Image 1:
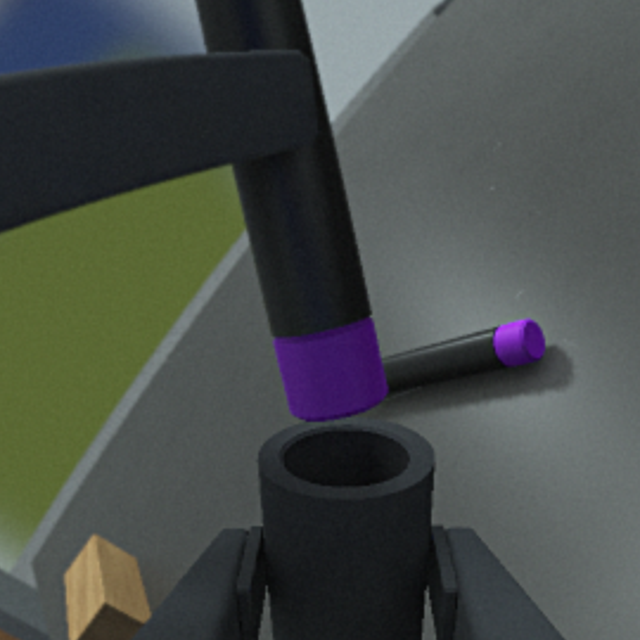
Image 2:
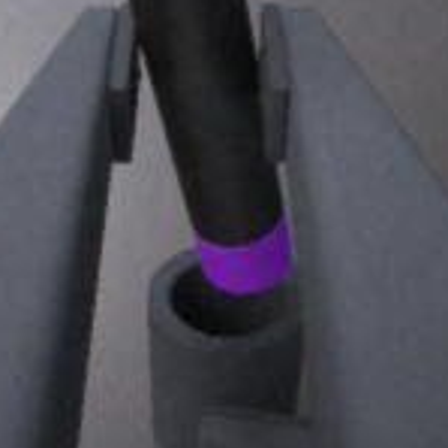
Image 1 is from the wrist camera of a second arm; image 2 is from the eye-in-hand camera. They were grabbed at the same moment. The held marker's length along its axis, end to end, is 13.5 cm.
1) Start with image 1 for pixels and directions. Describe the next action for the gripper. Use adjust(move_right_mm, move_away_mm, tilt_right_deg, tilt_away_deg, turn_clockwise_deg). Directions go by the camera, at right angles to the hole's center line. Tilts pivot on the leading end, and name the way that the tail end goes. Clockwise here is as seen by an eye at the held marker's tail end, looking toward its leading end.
adjust(0.9, 3.5, 12, -8, 0)
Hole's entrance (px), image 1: (346, 453)
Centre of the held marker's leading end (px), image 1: (340, 406)
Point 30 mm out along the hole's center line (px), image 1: (345, 278)
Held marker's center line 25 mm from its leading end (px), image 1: (305, 250)
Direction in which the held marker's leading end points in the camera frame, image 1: [0.21, 0.93, 0.30]
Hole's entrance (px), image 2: (228, 293)
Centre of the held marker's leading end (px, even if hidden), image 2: (248, 260)
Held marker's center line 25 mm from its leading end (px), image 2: (225, 164)
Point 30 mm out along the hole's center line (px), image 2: (233, 164)
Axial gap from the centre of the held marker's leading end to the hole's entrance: 10 mm
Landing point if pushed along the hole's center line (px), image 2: (245, 300)
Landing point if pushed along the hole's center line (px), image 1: (340, 463)
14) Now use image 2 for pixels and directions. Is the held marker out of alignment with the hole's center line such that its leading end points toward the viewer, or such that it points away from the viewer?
Away
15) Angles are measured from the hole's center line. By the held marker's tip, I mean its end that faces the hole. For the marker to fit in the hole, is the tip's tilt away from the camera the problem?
Yes
